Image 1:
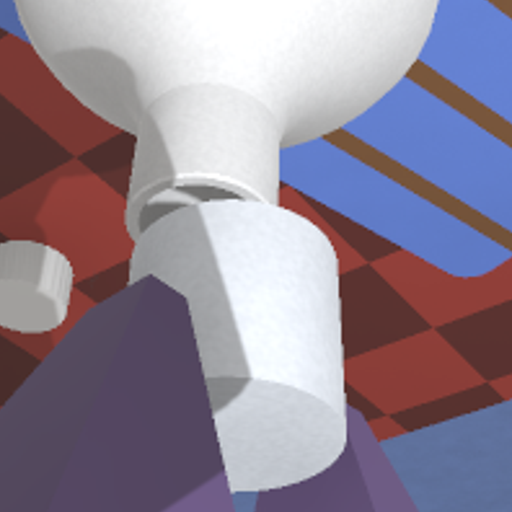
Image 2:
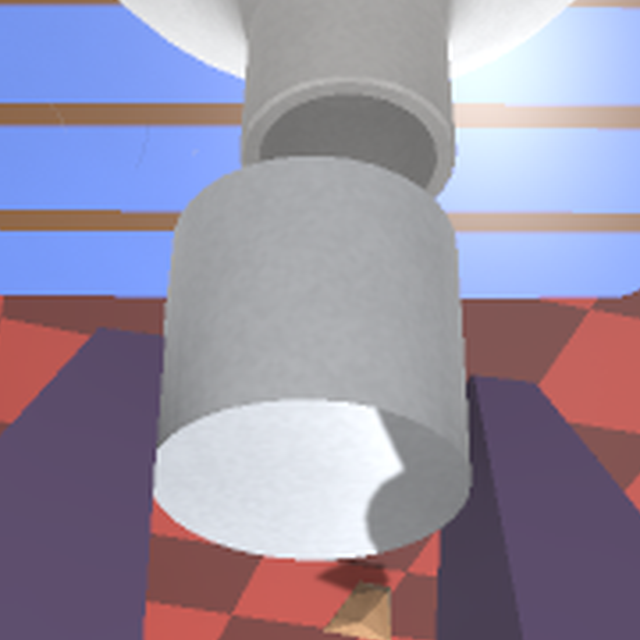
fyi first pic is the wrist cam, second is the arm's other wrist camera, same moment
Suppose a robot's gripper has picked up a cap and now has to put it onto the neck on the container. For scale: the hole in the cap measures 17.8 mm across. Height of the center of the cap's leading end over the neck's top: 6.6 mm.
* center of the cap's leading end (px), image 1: (234, 267)
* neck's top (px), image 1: (200, 227)
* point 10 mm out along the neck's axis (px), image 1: (194, 298)
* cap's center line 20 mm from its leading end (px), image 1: (230, 428)
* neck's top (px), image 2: (348, 160)
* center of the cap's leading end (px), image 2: (315, 250)
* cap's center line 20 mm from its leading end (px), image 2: (309, 471)
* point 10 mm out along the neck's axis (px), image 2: (348, 254)
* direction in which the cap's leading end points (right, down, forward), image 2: [0.00, -0.74, 0.67]
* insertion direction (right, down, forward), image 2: [-0.01, -0.71, 0.70]
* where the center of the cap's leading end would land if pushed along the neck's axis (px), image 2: (316, 190)
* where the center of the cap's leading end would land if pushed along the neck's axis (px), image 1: (237, 221)

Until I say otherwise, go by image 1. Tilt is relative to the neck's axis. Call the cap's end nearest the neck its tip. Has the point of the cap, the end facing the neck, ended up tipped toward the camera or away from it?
Away from it

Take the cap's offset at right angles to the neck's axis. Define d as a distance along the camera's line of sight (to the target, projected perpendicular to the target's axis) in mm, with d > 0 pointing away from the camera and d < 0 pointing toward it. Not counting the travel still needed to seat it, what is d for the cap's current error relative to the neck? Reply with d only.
-1.5

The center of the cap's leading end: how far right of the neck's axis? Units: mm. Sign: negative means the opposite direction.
4.0

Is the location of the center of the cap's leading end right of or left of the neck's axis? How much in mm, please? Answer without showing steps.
right, 4.0 mm

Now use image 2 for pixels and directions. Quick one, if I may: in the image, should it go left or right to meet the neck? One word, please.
right

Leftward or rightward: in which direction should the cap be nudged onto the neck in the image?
Rightward

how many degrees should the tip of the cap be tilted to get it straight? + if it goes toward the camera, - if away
-2°
